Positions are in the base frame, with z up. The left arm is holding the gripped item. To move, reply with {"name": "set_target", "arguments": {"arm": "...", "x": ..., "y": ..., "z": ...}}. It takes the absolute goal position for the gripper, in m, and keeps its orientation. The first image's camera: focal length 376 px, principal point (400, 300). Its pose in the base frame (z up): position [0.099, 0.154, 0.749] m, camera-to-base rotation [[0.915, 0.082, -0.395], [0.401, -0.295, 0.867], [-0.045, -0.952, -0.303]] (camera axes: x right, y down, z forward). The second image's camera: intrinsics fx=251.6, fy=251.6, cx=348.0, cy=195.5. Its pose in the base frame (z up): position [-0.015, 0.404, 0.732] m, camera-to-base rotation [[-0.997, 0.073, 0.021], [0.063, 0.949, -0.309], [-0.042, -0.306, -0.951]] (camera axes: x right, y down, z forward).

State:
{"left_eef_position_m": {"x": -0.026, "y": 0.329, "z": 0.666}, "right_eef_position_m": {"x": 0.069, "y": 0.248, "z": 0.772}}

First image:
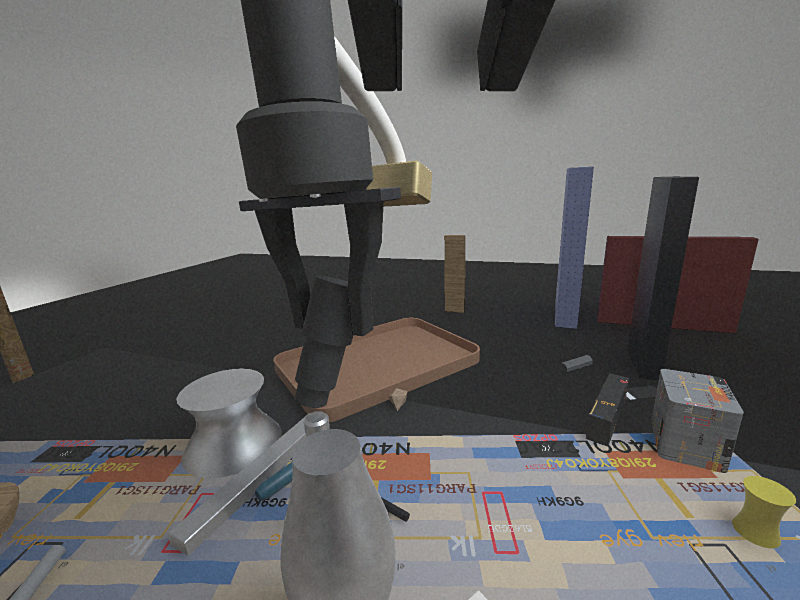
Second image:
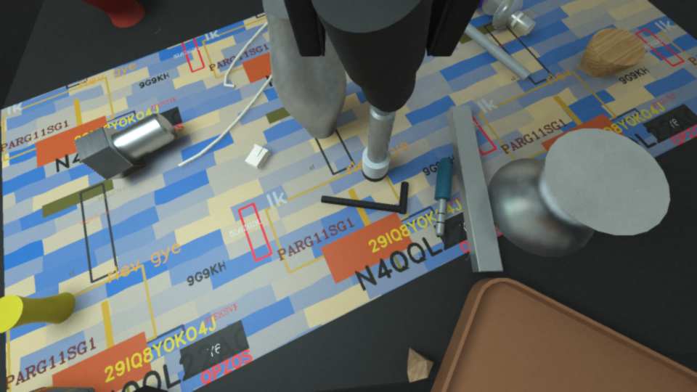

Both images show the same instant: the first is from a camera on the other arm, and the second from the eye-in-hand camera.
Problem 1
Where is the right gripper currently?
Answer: {"x": 0.069, "y": 0.248, "z": 0.772}
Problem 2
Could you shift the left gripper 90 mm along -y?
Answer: {"name": "set_target", "arguments": {"arm": "left", "x": -0.026, "y": 0.239, "z": 0.666}}
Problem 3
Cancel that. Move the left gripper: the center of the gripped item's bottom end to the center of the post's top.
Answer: {"name": "set_target", "arguments": {"arm": "left", "x": -0.024, "y": 0.329, "z": 0.655}}
